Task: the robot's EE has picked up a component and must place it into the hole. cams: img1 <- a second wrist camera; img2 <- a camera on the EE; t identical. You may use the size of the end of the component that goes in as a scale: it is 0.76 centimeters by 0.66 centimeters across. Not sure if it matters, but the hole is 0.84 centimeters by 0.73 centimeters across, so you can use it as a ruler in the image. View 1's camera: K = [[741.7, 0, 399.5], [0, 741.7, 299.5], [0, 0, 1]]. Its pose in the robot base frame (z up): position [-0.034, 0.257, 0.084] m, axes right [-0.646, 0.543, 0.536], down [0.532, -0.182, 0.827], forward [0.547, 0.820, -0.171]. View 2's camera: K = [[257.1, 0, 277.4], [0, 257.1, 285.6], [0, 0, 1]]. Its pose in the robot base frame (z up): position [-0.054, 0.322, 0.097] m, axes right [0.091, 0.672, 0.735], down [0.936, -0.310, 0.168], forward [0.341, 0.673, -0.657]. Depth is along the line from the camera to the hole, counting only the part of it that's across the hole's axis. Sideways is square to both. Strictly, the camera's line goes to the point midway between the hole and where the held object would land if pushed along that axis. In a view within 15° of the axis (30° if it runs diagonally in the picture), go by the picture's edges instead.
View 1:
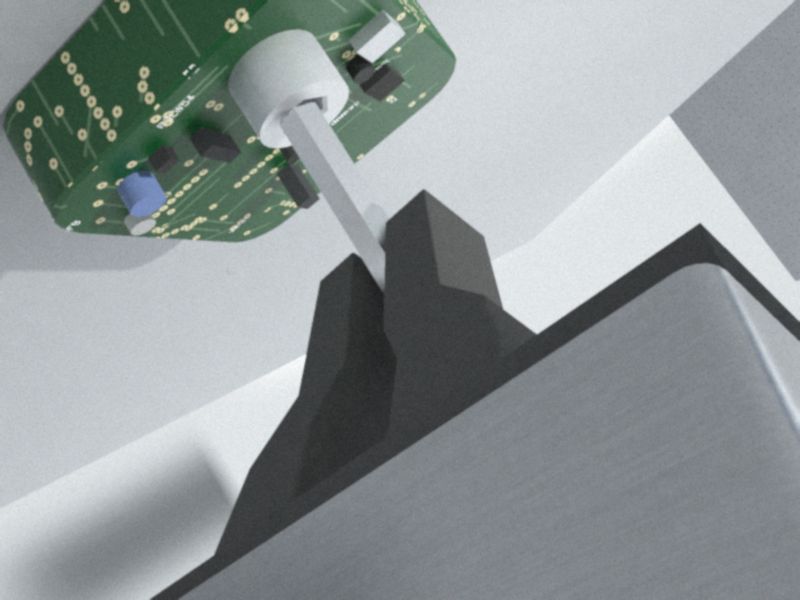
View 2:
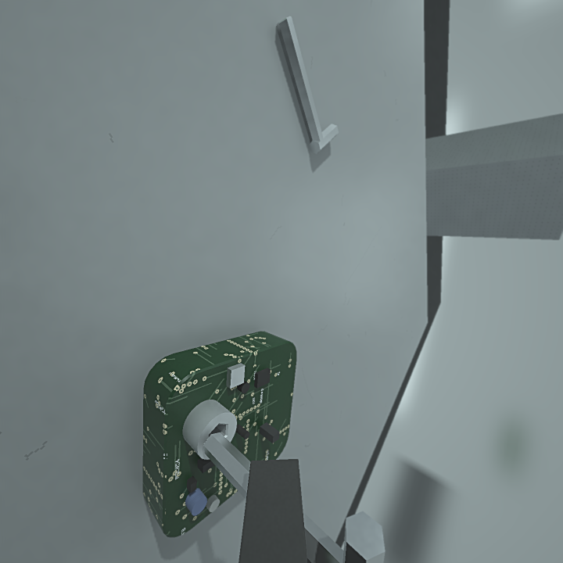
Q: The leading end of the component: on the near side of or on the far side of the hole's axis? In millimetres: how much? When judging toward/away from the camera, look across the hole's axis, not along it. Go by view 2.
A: Near side, 2 mm
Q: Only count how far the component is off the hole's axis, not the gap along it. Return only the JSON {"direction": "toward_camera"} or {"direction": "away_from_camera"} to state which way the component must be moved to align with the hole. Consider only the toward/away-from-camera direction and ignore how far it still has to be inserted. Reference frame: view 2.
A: {"direction": "away_from_camera"}
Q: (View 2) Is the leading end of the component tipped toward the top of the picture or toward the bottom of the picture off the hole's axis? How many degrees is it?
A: Up, 1°
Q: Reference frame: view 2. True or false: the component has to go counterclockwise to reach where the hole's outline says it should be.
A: False.
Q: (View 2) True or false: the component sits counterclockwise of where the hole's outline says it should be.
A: True.
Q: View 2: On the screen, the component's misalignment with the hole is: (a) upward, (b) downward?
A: (b) downward
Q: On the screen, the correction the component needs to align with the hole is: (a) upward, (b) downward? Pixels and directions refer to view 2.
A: (a) upward
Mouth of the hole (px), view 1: (305, 115)
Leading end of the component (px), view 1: (298, 115)
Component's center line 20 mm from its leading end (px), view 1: (363, 220)
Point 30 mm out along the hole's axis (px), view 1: (404, 266)
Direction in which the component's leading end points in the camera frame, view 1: [-0.52, -0.84, 0.17]
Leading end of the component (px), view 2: (211, 442)
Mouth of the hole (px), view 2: (218, 435)
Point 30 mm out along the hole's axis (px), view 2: (280, 494)
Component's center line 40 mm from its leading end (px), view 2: (304, 538)
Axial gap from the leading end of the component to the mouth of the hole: 1 mm
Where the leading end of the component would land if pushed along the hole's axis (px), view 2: (209, 440)
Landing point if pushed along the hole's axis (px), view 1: (294, 110)
